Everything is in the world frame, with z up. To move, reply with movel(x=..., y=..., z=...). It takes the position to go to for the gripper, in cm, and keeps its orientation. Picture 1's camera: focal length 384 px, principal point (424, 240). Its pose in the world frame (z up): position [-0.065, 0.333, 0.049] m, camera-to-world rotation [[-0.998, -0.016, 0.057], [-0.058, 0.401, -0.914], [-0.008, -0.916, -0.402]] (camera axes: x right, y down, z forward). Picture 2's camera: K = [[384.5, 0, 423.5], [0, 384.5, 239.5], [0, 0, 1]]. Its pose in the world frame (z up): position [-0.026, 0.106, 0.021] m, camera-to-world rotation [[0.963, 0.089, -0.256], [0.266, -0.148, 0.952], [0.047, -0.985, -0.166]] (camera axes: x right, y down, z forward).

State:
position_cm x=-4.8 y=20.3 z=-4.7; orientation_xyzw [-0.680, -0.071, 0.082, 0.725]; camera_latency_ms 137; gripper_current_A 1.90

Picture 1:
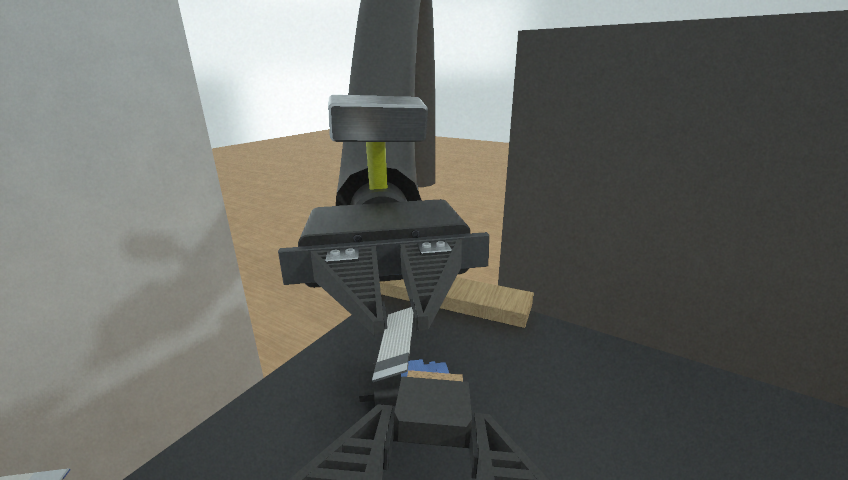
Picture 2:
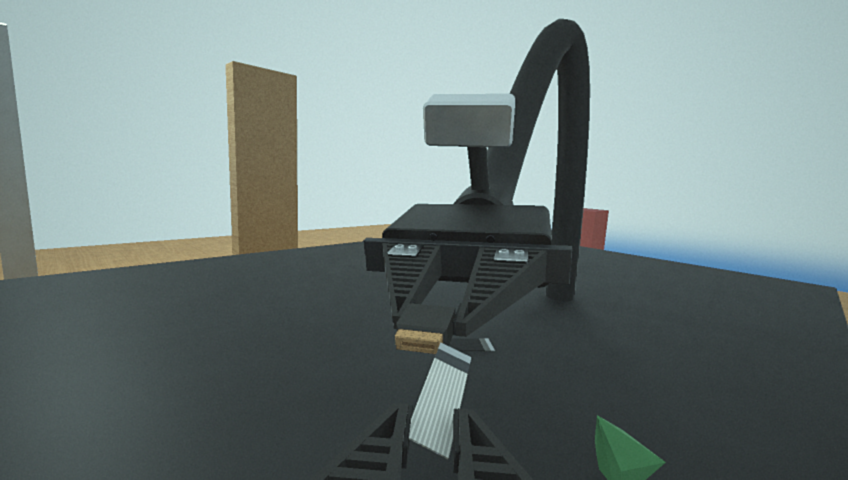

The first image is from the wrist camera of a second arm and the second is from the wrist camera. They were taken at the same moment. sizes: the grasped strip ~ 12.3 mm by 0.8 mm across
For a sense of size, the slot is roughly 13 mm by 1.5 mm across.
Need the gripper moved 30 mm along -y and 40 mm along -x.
movel(x=-8.8, y=17.3, z=-4.7)

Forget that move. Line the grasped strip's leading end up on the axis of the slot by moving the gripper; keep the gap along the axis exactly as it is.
movel(x=-6.3, y=20.3, z=-4.8)
